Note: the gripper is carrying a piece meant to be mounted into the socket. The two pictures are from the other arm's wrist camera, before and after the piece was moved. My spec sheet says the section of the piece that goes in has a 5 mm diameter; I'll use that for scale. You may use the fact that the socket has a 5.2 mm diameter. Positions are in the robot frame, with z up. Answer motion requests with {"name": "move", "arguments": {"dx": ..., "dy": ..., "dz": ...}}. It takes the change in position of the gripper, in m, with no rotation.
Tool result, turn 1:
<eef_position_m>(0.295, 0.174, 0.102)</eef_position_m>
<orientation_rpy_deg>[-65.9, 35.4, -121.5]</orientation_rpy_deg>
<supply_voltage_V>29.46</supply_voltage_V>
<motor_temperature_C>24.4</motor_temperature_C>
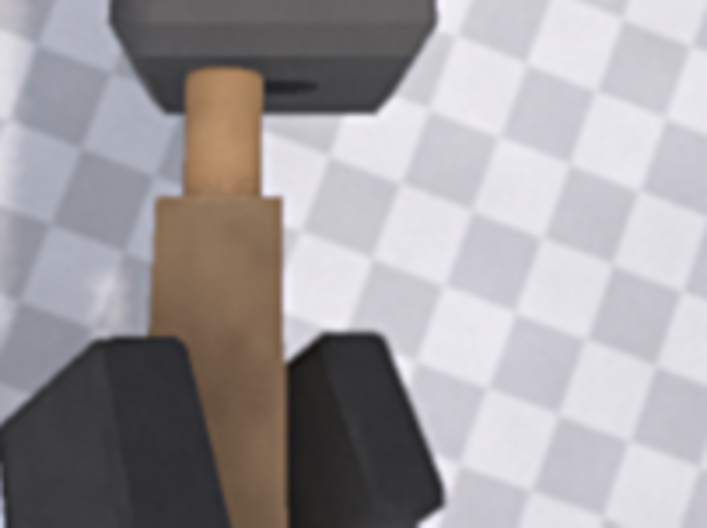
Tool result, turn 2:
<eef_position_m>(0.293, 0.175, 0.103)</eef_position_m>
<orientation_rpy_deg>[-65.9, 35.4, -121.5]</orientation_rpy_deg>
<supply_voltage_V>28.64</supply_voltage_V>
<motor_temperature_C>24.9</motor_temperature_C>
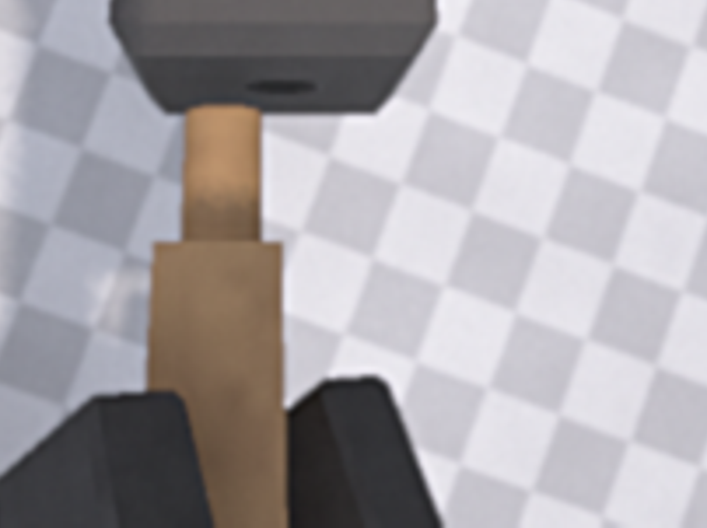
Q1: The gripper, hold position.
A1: {"name": "move", "arguments": {"dx": 0.000, "dy": 0.000, "dz": 0.000}}

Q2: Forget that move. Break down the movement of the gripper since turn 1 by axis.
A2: (-0.002, 0.001, 0.001)

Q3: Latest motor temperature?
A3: 24.9 C
